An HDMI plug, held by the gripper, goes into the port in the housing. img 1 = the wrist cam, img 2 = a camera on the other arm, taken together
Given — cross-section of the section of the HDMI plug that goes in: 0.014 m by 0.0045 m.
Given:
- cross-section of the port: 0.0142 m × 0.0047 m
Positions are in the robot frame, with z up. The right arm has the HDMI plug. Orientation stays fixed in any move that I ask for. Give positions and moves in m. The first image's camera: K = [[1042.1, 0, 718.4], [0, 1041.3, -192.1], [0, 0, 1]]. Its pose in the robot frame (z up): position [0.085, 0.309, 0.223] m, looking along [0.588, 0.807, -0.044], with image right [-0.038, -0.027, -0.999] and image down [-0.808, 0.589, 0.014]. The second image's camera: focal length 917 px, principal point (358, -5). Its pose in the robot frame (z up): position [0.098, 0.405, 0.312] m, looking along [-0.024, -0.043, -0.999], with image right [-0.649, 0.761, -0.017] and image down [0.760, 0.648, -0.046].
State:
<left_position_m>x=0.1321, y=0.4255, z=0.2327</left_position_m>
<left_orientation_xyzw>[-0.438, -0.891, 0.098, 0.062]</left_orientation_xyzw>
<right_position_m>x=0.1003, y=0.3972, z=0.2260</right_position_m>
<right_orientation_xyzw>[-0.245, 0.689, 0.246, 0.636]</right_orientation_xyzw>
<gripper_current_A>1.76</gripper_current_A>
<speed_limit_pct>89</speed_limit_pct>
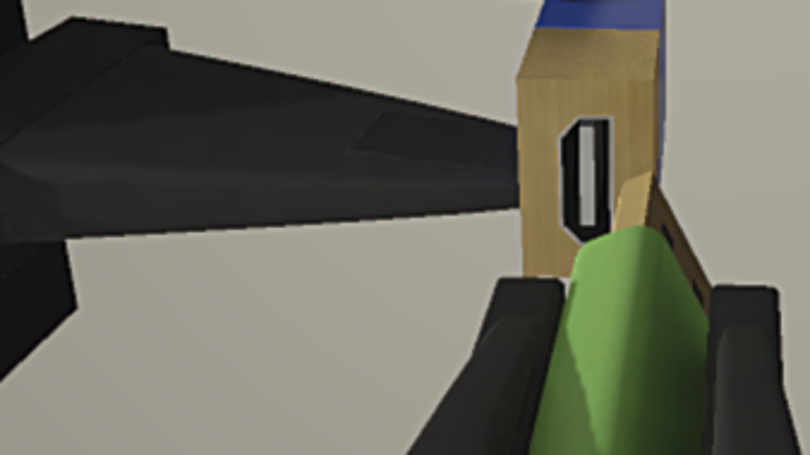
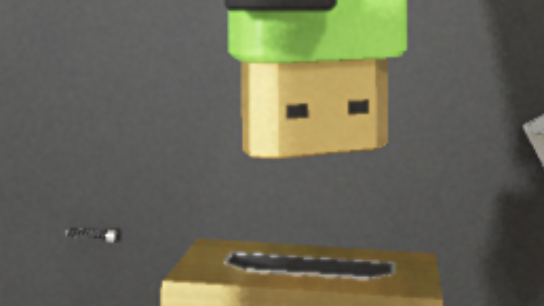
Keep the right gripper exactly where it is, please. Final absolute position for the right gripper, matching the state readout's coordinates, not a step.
x=0.1003, y=0.3972, z=0.2260
